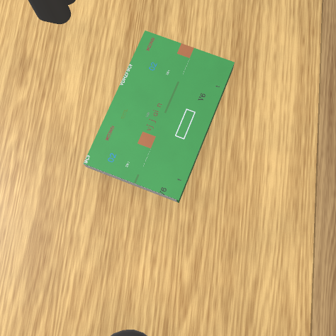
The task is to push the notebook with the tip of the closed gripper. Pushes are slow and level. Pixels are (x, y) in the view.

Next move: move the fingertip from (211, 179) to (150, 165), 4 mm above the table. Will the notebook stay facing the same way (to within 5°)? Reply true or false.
false
